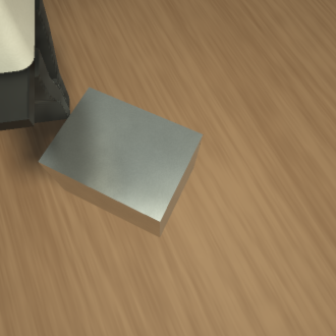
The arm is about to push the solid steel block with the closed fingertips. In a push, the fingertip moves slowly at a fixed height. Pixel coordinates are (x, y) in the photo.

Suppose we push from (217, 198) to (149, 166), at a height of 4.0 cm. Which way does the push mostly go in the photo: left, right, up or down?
left

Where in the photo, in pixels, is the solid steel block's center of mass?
(125, 165)

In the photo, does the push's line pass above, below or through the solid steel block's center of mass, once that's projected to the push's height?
Through it

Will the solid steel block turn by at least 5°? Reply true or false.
false
